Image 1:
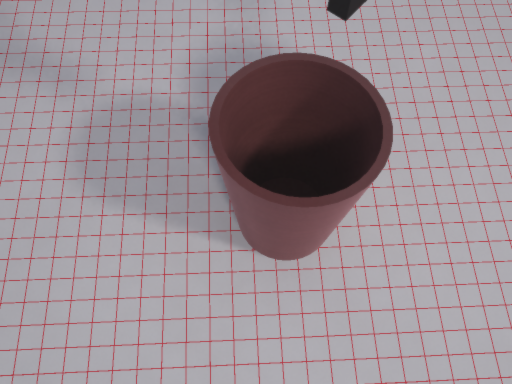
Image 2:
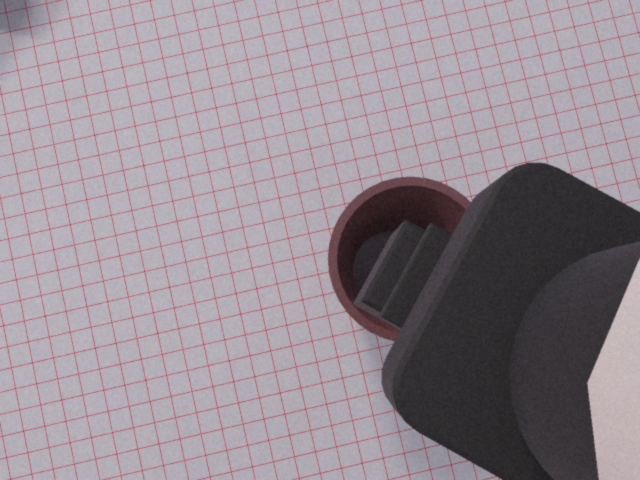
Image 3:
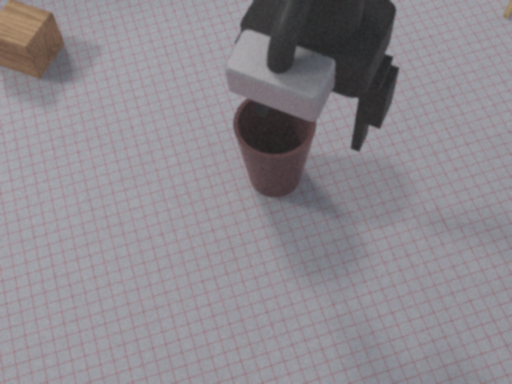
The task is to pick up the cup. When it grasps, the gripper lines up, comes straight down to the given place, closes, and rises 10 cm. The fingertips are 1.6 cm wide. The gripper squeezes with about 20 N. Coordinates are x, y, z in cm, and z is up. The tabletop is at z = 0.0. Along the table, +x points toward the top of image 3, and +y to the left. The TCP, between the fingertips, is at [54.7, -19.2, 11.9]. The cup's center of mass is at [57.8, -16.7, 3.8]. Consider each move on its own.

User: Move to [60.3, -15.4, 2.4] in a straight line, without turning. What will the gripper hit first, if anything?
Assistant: The cup

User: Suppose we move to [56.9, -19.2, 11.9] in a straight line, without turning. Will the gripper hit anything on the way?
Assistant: No.

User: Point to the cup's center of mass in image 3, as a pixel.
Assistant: [274, 151]

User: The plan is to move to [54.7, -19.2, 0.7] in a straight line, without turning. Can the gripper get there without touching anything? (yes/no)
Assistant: no

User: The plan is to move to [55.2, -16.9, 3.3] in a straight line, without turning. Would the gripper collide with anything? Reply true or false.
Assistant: true
